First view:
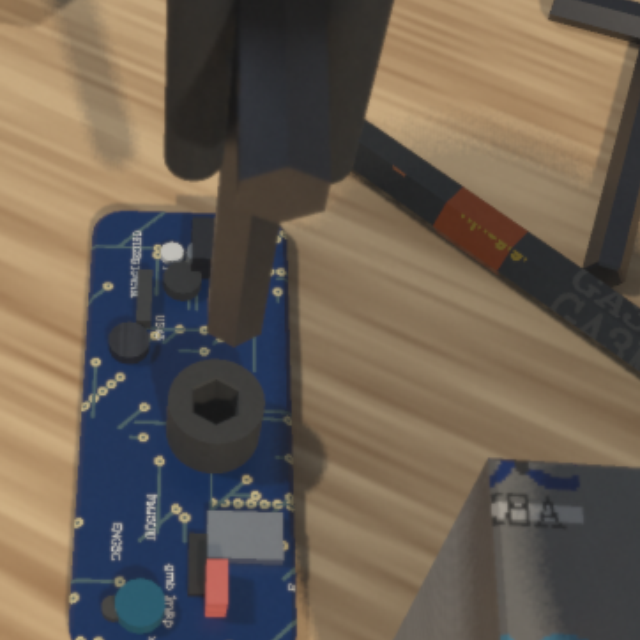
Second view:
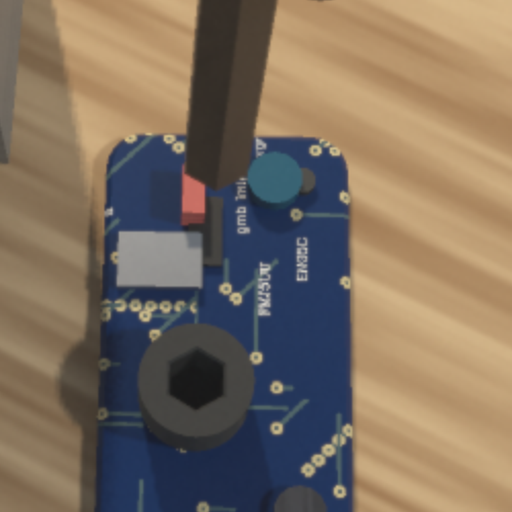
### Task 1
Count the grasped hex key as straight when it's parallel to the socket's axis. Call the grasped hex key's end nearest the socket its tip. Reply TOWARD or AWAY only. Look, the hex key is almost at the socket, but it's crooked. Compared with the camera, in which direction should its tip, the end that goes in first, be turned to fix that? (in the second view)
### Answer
AWAY
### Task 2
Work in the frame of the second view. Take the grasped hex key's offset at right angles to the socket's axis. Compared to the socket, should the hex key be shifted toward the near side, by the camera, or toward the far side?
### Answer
Toward the near side, 13 mm.
